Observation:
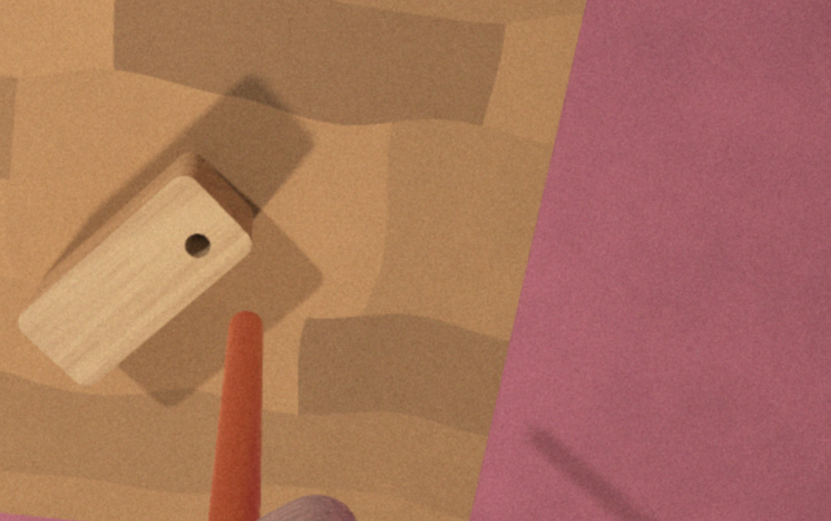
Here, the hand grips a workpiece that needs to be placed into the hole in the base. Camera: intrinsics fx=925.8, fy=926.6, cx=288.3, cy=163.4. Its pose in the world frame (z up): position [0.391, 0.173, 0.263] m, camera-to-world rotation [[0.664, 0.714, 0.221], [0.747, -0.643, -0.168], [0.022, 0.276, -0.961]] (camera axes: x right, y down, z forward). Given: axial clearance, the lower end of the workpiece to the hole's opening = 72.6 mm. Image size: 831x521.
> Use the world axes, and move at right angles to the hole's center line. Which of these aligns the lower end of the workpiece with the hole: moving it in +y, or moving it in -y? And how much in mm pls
-y, 18.4 mm

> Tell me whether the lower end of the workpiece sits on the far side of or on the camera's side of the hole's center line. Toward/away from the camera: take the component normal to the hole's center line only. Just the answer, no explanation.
Camera's side

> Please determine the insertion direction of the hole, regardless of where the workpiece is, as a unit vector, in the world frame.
[0.00, 0.00, -1.00]

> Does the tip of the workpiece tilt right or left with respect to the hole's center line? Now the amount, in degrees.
Right, 0.5°

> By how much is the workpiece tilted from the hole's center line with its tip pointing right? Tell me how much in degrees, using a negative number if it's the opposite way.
0.5

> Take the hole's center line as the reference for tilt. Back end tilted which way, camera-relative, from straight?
Toward the camera.

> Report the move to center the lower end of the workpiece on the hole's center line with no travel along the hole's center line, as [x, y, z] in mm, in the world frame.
[-1.9, -18.4, 0.0]

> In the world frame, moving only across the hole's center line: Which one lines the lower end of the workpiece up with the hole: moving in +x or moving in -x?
-x
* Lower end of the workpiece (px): [246, 327]
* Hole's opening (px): [197, 245]
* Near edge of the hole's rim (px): [199, 233]
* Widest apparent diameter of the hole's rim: 26 px
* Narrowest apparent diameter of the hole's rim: 24 px
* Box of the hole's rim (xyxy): [184, 233, 210, 257]
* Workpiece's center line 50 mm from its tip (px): [237, 467]
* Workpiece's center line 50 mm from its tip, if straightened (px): [238, 481]
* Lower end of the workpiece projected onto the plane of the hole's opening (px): [251, 207]
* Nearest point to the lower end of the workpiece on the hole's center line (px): [171, 377]
